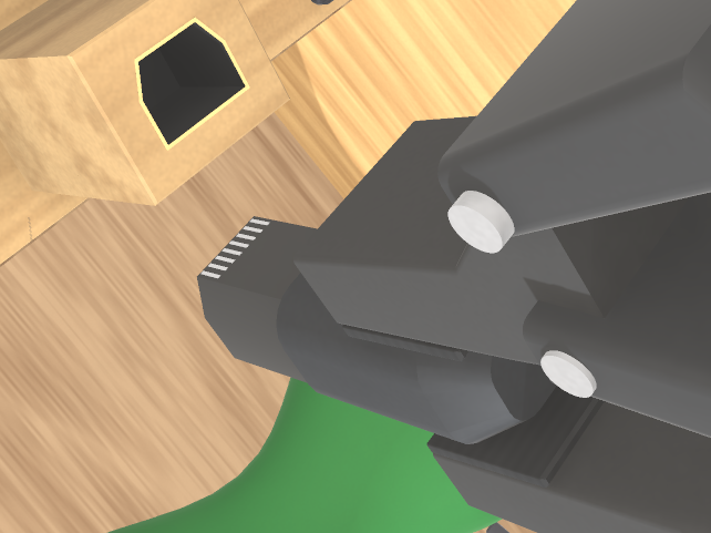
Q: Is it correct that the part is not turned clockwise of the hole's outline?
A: Yes
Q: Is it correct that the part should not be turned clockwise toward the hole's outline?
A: No
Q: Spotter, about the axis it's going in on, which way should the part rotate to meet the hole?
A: Clockwise
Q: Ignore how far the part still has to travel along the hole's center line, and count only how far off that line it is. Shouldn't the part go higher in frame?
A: Yes
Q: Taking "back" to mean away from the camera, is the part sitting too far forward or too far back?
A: too far forward
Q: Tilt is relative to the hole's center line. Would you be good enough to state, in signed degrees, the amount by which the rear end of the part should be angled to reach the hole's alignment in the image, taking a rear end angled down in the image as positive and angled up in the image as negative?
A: -3°
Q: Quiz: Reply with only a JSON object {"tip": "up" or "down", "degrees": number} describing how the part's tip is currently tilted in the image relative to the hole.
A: {"tip": "up", "degrees": 3}
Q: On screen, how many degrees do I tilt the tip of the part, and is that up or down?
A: 3°, down
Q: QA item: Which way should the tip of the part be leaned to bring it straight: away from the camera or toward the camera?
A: The tip should be leaned 3° away from the camera.
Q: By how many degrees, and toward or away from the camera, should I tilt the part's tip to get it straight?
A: 3 degrees, away from the camera.
